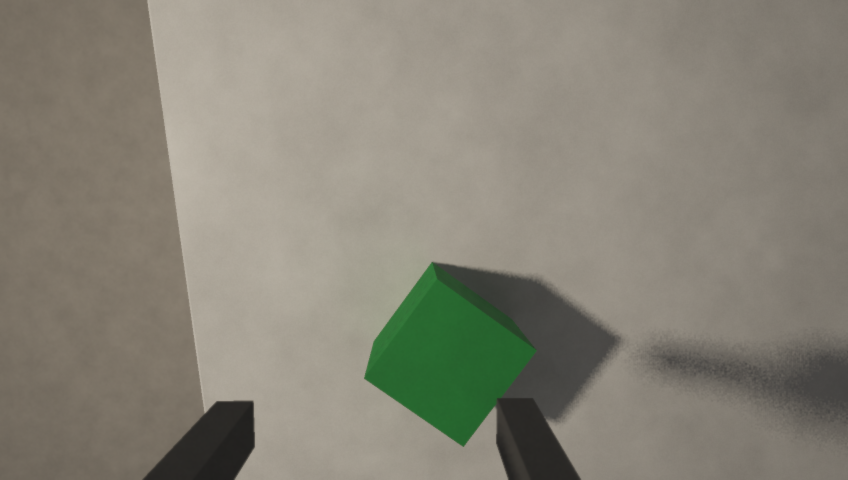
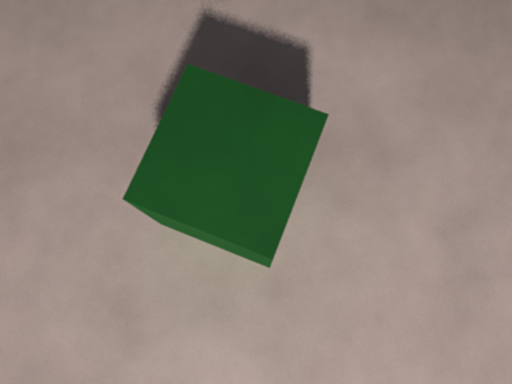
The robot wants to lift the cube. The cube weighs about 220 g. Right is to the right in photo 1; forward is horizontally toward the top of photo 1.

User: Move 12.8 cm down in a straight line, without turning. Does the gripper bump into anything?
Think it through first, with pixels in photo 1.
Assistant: Path of the gripper's tip: (376, 419) to (393, 309)
Height above the table: 17.0 cm to 4.1 cm
After 10.7 cm, a finger hits the cube at (462, 309).
Answer: Yes.
